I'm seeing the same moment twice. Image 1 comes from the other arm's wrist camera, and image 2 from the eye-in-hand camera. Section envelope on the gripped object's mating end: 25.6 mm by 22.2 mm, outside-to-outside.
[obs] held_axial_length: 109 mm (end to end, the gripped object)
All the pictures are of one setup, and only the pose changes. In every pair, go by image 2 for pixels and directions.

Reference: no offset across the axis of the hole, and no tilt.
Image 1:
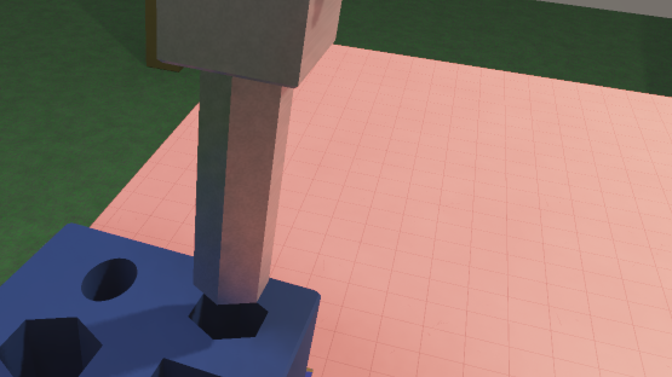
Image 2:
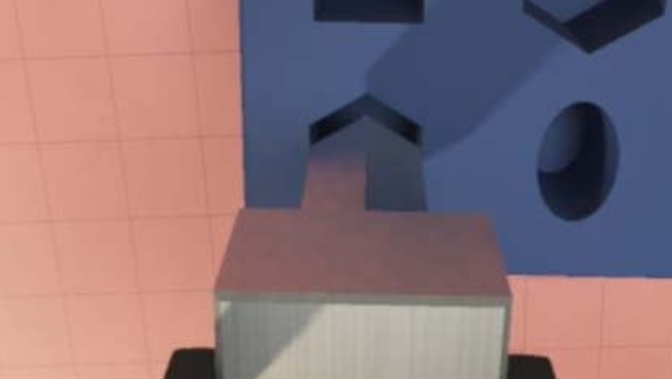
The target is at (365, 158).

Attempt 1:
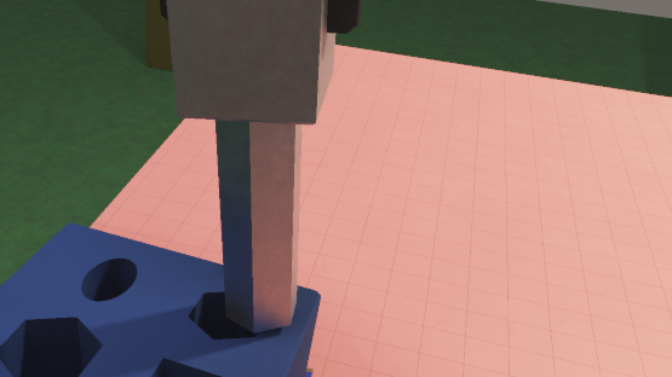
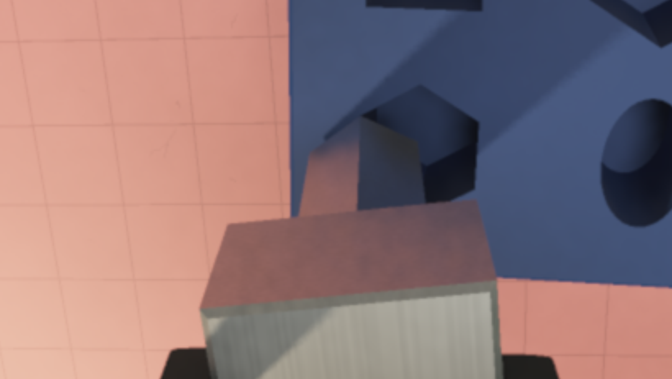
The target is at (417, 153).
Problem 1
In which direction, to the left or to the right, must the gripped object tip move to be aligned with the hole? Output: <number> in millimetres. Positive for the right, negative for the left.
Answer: 9

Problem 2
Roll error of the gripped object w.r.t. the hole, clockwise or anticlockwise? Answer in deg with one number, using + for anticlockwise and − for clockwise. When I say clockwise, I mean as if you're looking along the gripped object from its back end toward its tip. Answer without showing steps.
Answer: 7

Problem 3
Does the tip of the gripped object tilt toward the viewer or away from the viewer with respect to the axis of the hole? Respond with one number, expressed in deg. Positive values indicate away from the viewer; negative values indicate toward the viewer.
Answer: 2
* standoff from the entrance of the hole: 2 mm

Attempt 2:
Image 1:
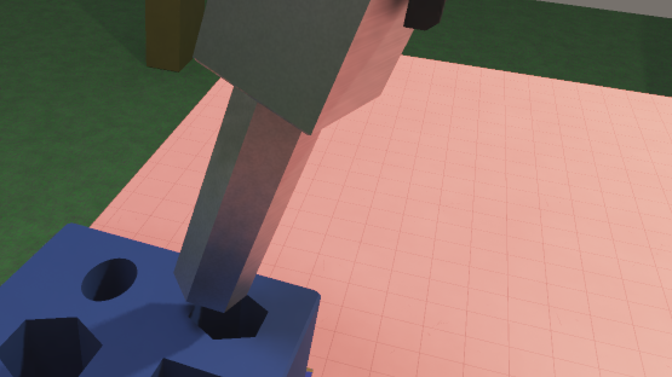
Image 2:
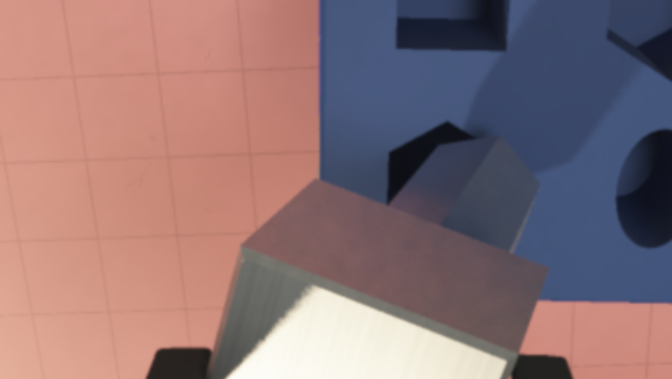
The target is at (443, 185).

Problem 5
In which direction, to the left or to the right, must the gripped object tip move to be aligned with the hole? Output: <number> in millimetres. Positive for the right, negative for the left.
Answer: -7

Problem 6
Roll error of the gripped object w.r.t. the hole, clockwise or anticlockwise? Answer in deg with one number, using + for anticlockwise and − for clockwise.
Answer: -16

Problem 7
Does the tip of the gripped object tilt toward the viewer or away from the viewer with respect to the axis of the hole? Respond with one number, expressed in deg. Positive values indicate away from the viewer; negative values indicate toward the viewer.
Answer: 5
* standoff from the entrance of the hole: 13 mm

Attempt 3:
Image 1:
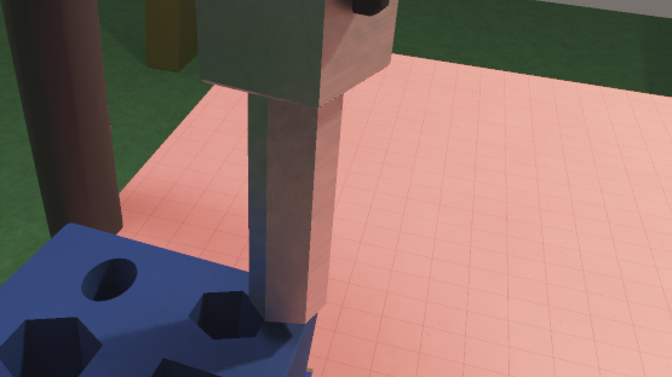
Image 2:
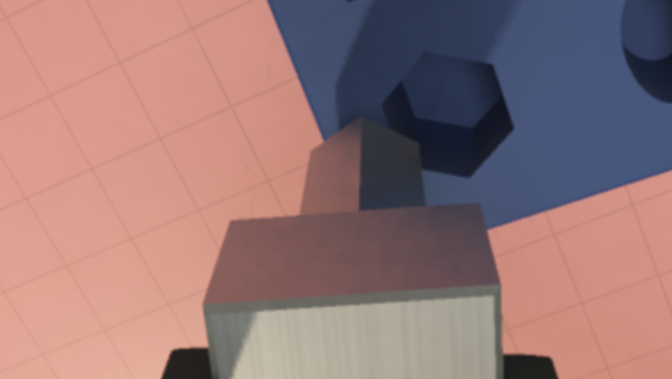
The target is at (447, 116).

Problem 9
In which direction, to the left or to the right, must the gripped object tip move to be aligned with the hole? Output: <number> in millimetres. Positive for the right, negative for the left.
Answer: 14

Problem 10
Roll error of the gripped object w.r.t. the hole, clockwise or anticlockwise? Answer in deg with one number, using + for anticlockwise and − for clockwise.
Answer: -17

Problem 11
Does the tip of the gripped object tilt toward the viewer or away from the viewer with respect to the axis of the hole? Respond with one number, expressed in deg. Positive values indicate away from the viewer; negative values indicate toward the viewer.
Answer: 3
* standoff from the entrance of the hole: 9 mm

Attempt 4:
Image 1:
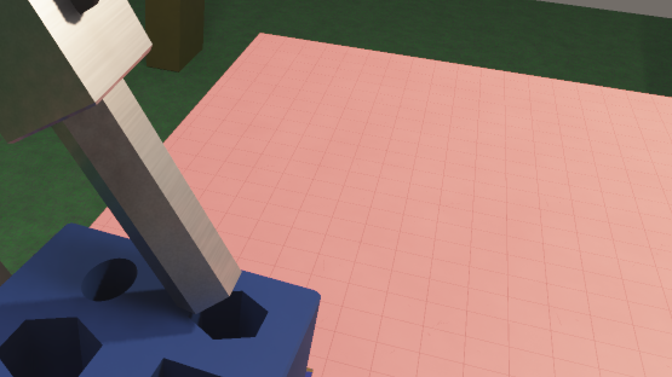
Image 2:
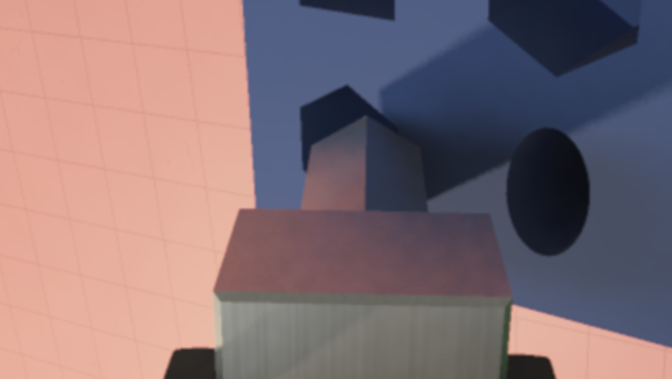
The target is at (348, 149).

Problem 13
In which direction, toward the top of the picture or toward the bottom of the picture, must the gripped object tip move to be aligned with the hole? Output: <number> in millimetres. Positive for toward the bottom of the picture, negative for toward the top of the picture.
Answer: -7

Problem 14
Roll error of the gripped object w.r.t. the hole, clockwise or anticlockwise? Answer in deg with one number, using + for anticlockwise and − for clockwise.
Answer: 0

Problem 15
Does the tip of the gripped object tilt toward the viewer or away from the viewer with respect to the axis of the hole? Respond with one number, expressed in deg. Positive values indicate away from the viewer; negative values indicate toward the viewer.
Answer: 30
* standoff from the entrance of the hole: 7 mm
